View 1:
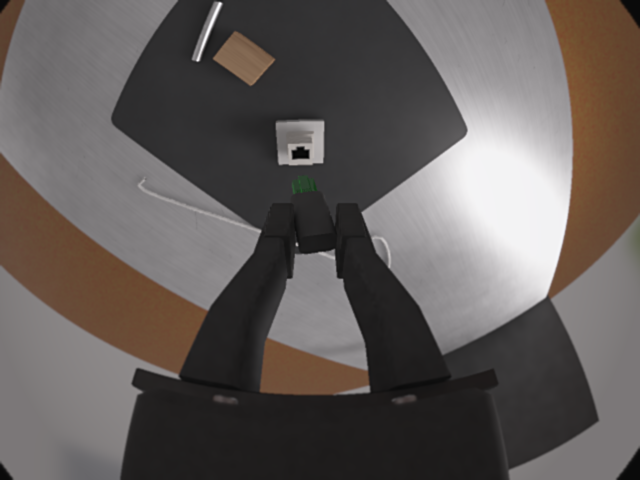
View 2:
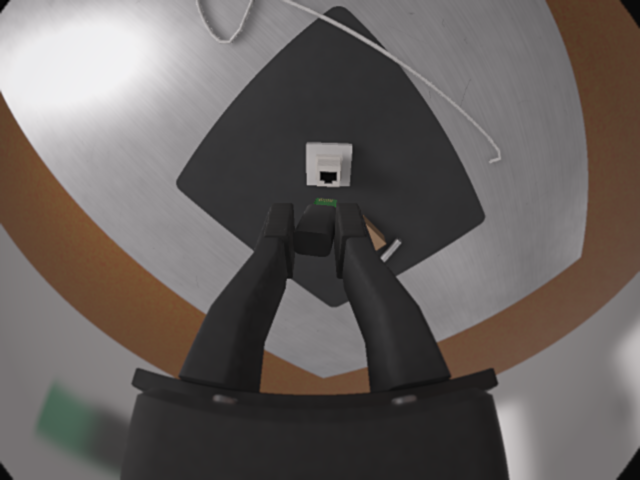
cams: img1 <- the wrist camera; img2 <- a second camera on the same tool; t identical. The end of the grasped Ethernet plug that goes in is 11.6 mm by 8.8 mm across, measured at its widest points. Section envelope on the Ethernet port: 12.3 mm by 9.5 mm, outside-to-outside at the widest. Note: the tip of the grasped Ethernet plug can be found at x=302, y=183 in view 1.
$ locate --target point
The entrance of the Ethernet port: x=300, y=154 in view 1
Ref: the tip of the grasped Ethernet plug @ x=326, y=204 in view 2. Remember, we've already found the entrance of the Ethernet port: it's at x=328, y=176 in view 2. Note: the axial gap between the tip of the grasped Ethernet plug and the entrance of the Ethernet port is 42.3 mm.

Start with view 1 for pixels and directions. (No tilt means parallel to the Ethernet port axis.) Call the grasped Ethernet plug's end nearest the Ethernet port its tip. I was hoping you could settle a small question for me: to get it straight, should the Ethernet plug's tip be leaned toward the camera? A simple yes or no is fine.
No
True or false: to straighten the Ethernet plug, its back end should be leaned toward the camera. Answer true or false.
true
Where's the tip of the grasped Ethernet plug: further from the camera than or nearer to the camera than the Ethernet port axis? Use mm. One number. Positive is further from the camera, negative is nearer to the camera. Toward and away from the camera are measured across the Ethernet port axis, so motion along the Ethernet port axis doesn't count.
0
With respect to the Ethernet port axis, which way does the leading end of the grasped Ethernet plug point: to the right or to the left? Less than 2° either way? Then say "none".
left
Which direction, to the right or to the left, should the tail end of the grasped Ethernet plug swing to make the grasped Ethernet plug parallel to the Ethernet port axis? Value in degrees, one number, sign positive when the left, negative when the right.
7
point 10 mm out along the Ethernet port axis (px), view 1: x=300, y=160
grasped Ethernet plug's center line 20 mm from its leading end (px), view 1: x=308, y=206
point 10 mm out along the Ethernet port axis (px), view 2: x=328, y=181
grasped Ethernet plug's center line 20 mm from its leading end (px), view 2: x=320, y=219
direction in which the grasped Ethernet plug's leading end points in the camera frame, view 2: [0.18, -0.51, 0.84]
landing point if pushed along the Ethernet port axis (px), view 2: x=327, y=176
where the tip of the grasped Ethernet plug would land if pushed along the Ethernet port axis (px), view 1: x=301, y=154
